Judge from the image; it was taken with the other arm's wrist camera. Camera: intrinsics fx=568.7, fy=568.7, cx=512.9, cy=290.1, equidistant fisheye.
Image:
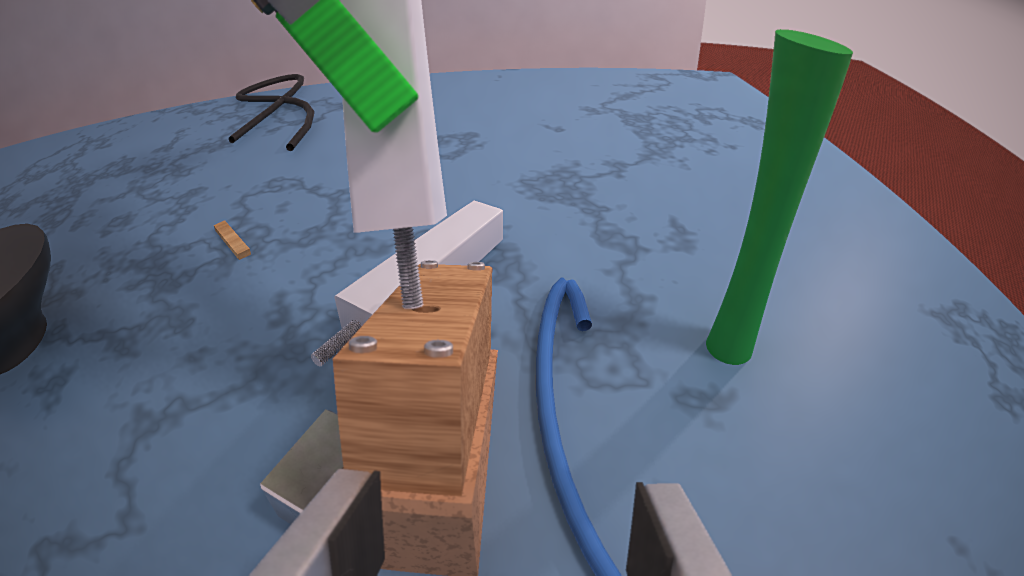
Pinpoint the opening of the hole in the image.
(426, 308)
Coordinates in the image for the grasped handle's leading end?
(413, 306)
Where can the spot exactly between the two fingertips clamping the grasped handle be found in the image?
(400, 117)
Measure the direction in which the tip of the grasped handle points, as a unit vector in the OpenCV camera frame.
[0.09, 0.97, 0.23]
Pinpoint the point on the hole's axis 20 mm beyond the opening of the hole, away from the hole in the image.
(425, 236)
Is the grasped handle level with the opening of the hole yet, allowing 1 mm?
Yes
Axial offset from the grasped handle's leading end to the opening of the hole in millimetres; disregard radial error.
0.5 mm
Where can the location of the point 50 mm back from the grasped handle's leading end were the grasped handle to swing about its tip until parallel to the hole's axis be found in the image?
(413, 122)
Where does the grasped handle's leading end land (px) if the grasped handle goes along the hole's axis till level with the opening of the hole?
(413, 308)
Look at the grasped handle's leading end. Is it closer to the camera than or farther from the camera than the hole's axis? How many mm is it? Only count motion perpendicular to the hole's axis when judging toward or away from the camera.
Farther, 0.6 mm
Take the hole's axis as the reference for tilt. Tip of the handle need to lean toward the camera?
No
